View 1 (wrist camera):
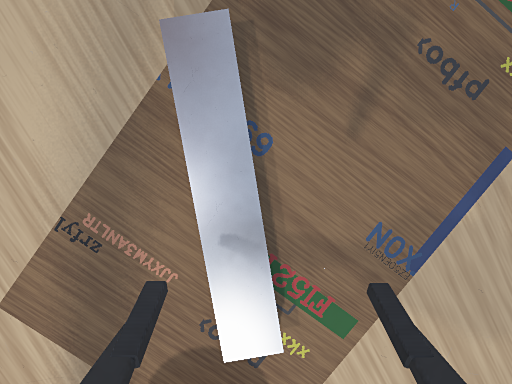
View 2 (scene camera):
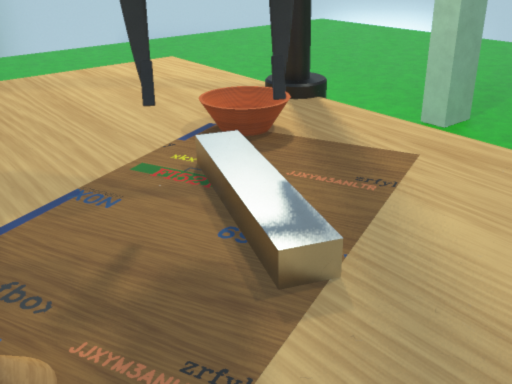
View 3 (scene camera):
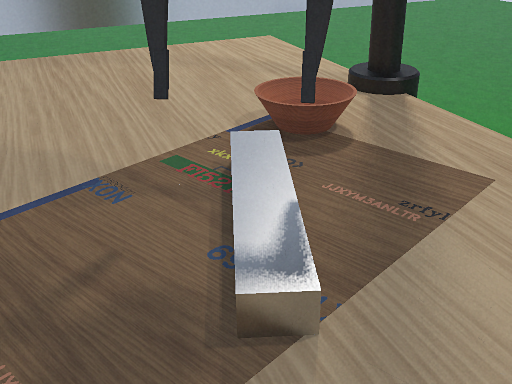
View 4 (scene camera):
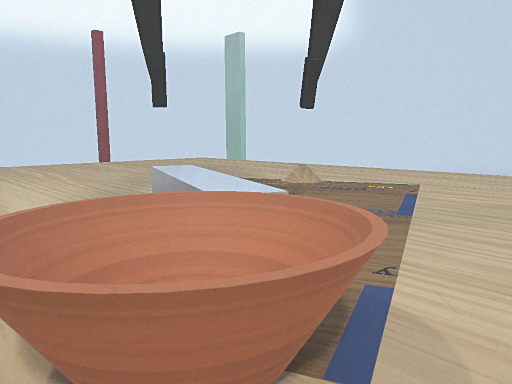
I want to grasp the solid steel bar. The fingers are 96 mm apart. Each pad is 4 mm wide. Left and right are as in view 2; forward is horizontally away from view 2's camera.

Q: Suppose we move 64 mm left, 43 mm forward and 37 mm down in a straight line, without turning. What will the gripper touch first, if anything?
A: Nothing
